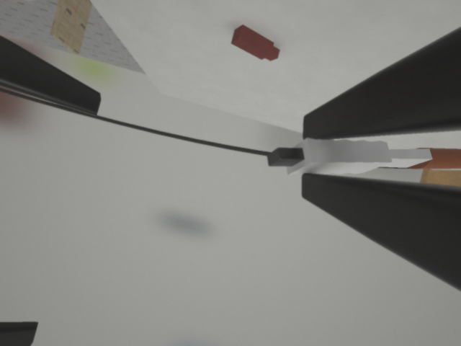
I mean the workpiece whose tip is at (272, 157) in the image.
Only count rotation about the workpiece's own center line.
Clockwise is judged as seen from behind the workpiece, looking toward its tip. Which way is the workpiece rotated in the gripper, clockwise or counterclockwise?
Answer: Clockwise

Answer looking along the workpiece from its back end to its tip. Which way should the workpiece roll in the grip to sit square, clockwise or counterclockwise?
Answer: Counterclockwise

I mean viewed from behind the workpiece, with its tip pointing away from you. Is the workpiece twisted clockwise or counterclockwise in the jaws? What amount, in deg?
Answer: 19° clockwise

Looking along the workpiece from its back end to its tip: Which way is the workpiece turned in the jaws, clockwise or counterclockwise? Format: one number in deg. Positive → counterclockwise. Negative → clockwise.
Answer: -19

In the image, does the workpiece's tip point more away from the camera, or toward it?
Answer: Toward
